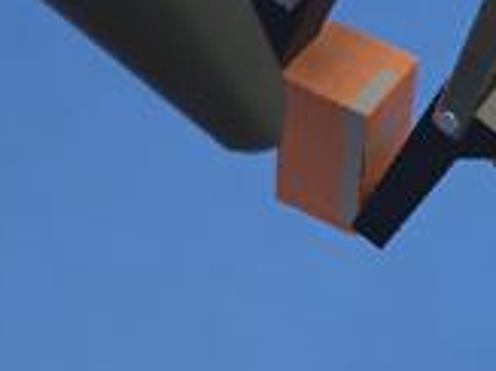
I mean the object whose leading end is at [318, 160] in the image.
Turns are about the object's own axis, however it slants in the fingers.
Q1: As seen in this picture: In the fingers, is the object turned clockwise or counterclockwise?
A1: counterclockwise
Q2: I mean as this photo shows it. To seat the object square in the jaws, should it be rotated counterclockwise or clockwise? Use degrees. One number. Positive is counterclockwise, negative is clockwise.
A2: -19
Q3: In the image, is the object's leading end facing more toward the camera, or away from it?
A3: toward
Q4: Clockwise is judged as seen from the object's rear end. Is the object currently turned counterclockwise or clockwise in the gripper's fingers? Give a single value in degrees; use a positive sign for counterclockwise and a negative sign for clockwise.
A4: -19
